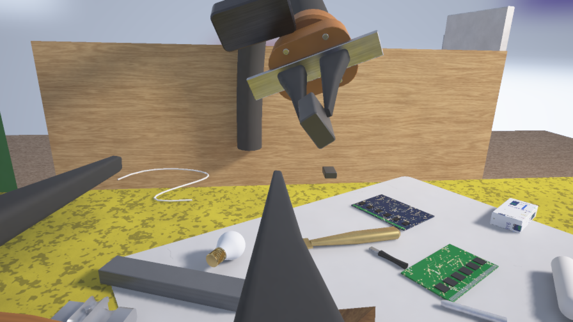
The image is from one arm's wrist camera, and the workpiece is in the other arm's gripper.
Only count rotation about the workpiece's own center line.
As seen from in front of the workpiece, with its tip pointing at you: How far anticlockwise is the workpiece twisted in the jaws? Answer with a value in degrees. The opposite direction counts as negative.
14.4

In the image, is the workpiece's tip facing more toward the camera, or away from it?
Toward
